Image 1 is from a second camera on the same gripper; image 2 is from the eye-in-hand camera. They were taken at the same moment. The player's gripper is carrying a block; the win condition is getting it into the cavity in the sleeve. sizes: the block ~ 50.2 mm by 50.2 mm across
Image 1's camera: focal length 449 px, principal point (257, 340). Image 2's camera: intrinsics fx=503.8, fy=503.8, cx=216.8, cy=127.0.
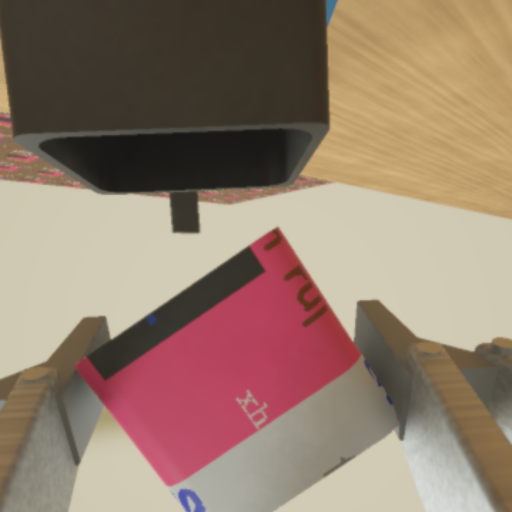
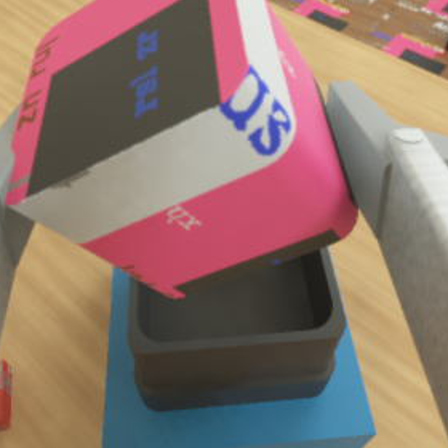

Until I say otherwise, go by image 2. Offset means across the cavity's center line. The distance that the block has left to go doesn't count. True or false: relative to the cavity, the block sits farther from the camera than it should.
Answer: True
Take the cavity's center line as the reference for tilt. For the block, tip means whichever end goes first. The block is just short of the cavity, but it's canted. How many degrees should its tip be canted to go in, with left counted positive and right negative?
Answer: +31°
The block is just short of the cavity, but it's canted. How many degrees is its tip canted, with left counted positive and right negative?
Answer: -31°
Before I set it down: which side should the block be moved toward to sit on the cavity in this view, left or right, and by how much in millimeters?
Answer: Left, 2.7 millimeters
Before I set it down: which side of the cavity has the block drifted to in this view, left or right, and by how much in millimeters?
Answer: Right, 2.7 millimeters
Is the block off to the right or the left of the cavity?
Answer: It's off to the right.
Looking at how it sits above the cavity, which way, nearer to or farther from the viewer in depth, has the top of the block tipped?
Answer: Toward the viewer
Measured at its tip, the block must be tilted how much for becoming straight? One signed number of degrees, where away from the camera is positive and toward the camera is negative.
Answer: -5°
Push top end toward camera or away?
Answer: away
